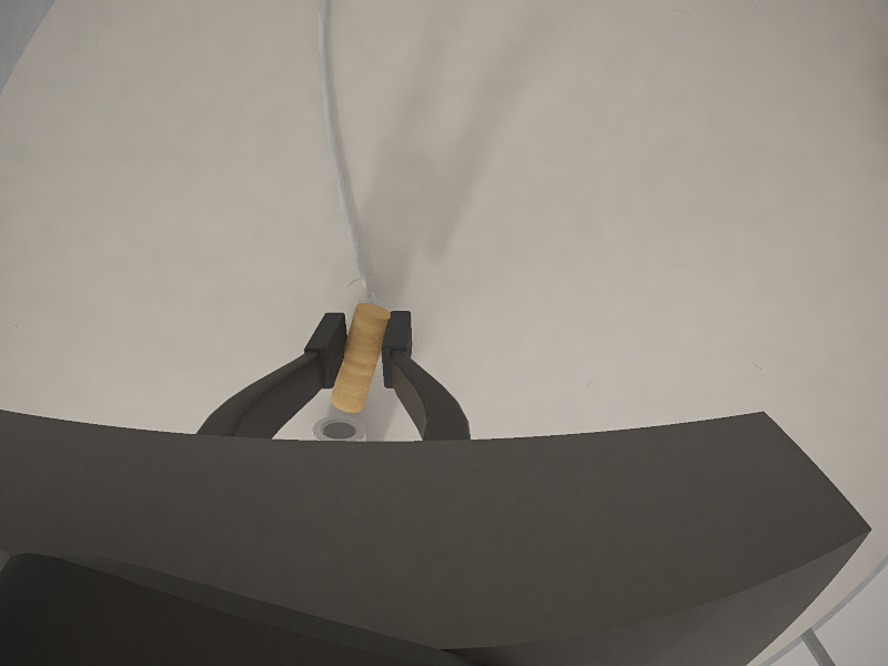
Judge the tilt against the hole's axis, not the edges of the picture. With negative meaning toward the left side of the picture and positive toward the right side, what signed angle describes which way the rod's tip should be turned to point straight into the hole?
+13°
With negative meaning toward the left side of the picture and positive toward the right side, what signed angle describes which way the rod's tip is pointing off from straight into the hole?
-13°
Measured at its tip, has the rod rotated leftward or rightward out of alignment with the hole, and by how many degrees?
Leftward, 13°
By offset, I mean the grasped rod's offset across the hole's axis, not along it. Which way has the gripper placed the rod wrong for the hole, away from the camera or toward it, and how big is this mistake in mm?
Toward the camera, 3.2 mm.
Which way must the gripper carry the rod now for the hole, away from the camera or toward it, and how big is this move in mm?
Away from the camera, 3.2 mm.
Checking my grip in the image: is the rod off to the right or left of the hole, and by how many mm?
Right, 2.9 mm
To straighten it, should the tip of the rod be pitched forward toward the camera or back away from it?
The tip should be pitched forward toward the camera.
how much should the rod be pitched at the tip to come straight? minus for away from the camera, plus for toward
+4°
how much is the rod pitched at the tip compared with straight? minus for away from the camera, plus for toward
-4°
